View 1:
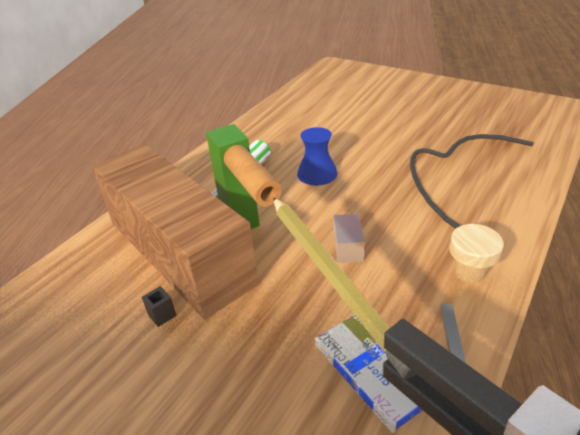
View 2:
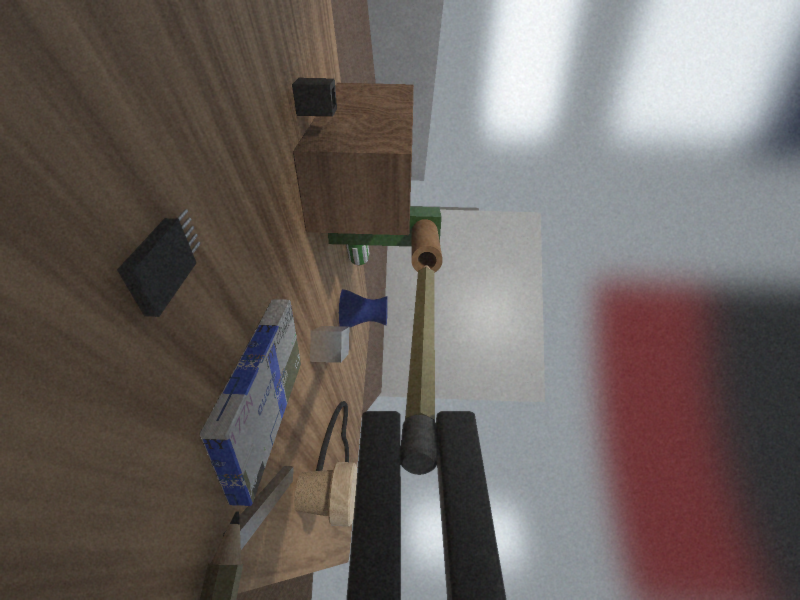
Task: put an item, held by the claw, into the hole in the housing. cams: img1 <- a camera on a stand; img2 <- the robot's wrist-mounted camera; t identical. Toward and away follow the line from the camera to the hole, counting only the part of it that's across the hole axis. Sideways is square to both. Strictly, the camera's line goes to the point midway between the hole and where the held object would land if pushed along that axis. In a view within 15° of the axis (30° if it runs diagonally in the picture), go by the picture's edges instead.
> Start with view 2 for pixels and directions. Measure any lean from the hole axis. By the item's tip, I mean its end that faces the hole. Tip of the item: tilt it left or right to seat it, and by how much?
Left by 3°

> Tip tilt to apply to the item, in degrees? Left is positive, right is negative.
+3°
